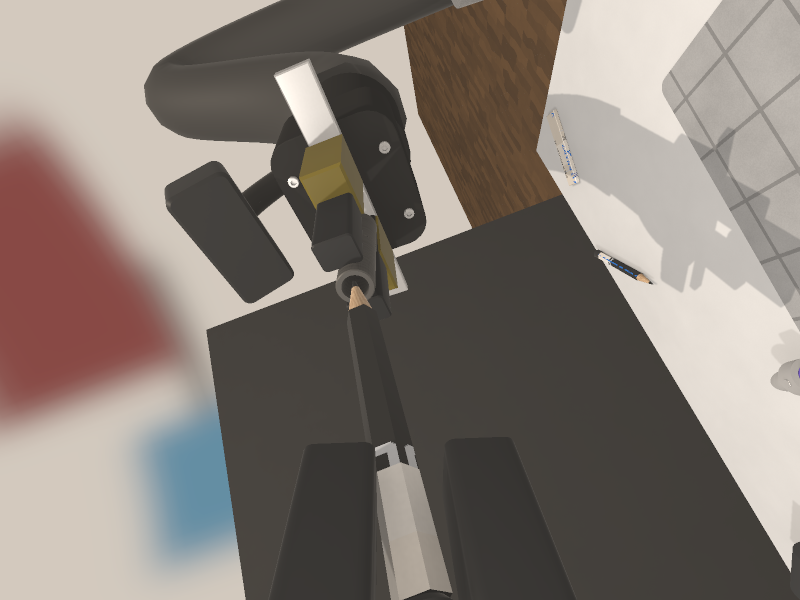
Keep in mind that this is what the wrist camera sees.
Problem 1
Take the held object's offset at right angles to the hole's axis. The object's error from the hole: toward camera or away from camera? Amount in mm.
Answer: Toward camera, 6 mm.
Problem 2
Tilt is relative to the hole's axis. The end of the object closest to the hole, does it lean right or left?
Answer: It leans left.
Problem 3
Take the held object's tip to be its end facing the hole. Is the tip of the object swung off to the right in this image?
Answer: No.
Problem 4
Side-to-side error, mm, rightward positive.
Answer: -1 mm
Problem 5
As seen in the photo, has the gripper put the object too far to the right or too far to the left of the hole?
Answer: It has put it too far to the left.
